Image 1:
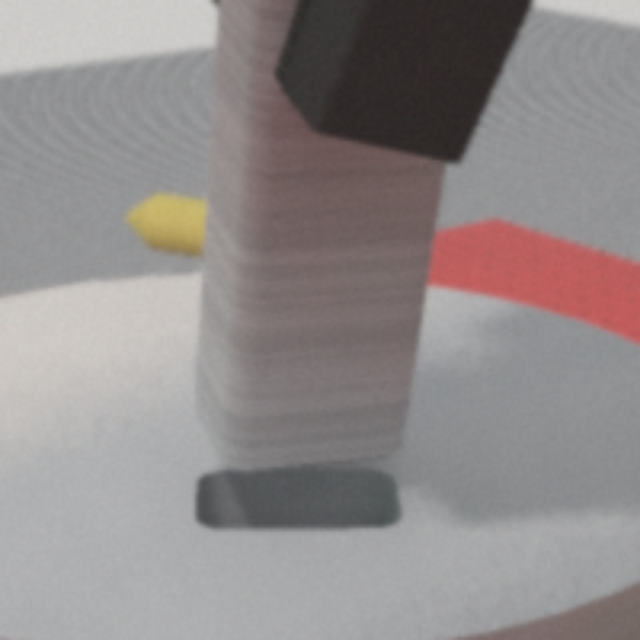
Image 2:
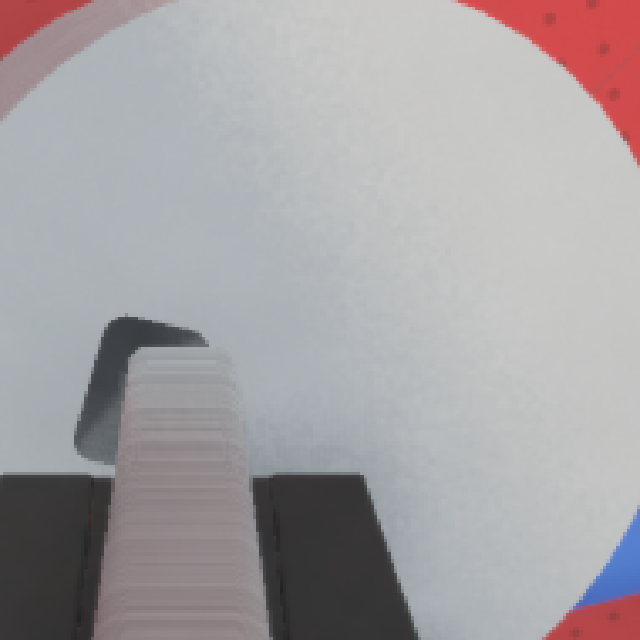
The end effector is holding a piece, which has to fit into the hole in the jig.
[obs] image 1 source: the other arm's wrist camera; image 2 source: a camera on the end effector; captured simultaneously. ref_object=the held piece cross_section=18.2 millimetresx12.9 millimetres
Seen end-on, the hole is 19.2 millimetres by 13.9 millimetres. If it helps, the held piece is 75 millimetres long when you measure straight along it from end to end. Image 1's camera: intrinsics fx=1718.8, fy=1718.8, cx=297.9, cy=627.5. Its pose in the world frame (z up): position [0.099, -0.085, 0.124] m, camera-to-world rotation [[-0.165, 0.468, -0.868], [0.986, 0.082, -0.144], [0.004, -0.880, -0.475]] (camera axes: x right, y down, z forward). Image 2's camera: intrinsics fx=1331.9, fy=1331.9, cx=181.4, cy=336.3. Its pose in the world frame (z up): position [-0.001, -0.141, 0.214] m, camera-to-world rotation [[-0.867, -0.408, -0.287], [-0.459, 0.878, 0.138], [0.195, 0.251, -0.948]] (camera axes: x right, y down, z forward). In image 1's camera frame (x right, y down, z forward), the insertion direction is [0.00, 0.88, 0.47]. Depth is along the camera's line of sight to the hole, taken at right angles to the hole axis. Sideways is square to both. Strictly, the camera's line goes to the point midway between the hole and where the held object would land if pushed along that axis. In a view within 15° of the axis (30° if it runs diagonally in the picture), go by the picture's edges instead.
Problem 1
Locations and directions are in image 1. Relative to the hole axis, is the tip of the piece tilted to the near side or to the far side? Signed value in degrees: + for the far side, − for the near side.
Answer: 10

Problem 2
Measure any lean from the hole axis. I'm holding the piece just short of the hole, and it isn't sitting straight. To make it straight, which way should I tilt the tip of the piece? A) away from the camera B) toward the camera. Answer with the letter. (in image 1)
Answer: B

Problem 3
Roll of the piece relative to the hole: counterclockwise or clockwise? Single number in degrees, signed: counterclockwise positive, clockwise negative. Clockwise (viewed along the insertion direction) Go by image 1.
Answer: 16

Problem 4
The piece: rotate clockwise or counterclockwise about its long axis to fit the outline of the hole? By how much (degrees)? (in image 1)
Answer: 16 degrees clockwise

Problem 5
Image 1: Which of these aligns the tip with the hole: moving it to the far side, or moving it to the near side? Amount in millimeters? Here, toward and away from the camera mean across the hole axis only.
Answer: 4.4 mm to the near side

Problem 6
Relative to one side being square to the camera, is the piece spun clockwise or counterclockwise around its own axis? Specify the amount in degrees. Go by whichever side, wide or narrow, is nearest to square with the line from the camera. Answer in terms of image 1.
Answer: 21 degrees counterclockwise

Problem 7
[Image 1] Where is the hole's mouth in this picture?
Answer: [297, 498]

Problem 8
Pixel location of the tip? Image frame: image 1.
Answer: [297, 436]

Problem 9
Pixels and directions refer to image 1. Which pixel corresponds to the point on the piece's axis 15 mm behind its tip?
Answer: [312, 295]

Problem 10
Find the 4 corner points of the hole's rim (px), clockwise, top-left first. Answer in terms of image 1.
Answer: [196, 470], [392, 468], [405, 528], [194, 530]

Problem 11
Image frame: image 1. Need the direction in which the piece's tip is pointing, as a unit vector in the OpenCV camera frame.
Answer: [-0.09, 0.78, 0.62]

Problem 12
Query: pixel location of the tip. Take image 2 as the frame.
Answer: [181, 415]

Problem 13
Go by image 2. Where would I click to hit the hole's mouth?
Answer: [141, 396]

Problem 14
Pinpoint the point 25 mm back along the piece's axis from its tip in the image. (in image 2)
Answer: [181, 496]

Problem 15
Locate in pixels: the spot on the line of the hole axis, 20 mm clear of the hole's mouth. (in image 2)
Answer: [172, 449]

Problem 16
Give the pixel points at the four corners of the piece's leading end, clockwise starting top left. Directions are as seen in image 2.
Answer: [138, 353], [225, 353], [224, 475], [139, 475]

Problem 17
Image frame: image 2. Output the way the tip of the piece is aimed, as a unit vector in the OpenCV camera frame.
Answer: [0.00, -0.28, 0.96]

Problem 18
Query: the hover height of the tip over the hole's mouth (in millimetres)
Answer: 4.5

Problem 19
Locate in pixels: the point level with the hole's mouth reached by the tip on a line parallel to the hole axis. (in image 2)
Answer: [174, 404]

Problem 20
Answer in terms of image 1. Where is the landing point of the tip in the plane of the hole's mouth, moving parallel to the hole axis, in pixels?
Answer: [297, 479]

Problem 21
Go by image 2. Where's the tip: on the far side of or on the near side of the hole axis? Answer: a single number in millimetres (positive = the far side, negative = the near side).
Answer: 3.2

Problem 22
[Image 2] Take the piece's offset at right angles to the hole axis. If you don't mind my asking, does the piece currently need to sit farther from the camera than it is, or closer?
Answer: closer
